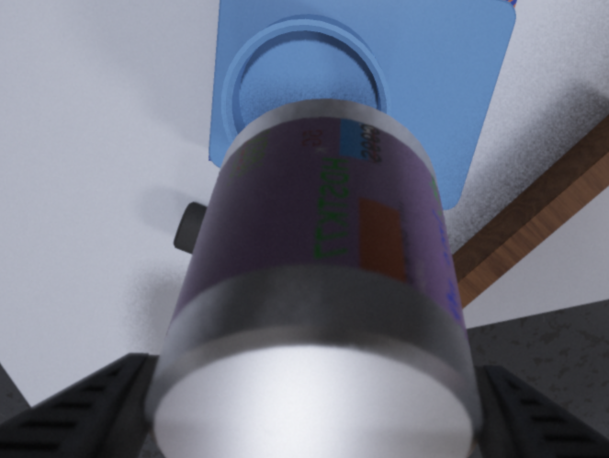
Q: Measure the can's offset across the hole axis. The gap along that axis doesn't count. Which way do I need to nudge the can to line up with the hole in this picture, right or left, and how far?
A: Left, 9 mm

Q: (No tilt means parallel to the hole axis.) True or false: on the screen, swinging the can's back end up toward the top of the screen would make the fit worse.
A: False

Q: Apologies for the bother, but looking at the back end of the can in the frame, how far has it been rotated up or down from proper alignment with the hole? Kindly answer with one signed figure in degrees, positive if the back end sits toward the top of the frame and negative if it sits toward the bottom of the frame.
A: -15°

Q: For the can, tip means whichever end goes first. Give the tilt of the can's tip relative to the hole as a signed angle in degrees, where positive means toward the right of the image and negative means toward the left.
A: +2°

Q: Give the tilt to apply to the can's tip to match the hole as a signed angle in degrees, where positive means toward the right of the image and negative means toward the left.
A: -2°

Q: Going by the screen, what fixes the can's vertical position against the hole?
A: Bring it higher
